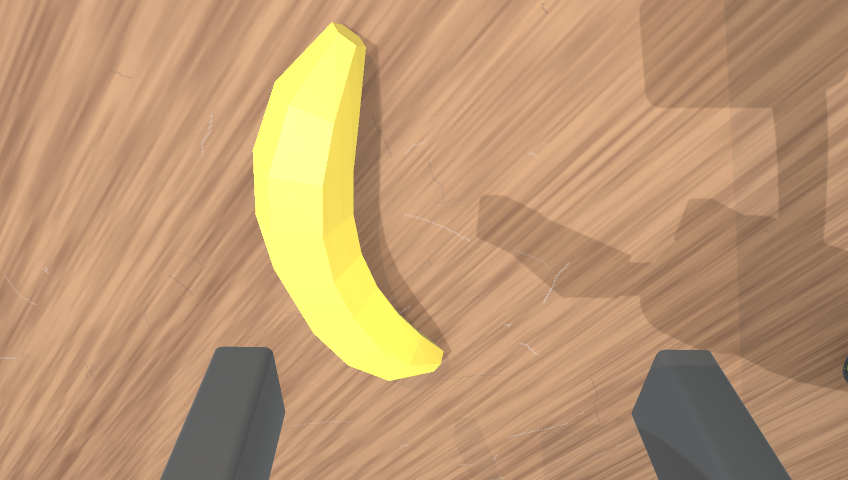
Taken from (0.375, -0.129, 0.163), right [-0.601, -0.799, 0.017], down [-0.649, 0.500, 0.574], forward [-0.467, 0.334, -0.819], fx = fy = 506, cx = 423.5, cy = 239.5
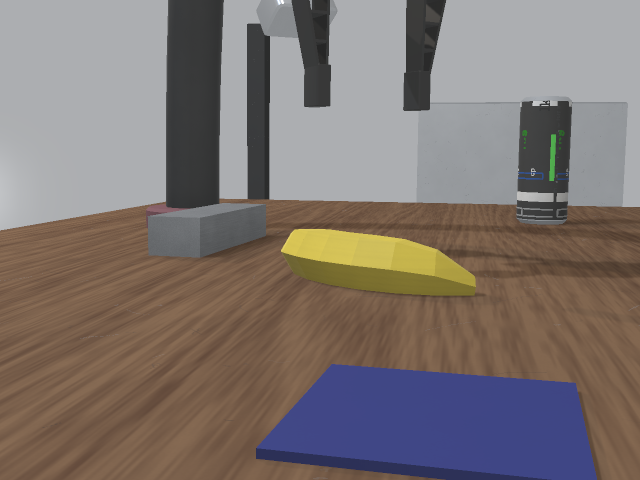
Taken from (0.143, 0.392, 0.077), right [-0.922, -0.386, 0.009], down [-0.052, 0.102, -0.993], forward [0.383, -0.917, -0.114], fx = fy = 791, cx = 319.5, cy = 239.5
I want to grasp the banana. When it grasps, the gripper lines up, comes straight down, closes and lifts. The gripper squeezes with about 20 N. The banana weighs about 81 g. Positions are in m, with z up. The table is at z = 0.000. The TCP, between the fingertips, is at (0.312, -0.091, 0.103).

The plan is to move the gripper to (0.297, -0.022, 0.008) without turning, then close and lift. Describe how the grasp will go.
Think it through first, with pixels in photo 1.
Open fingertips: (235, 277) and (401, 279)
Their height above the table: 0.008 m
Way in: clear.
The fingers overlap it by 0.021 m from their tips.
Width at the pads: 0.039 m
Once gripped, the pads press on it head-on.
Weight: about 81 g
Center of mass: (336, 255), 0.017 m horizontally from the middle of where it's gripped
The pads can hold that.
Answer: It's held firmly, and lifts cleanly.

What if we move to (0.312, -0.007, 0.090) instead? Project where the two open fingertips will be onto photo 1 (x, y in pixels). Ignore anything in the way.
(58, 474) and (316, 474)

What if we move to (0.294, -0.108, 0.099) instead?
(415, 376) and (750, 378)

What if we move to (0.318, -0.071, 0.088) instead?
(204, 346) and (514, 348)

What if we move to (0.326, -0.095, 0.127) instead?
(176, 465) and (696, 465)

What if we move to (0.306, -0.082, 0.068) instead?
(300, 292) and (563, 294)

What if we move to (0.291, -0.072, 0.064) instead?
(315, 334) and (552, 336)
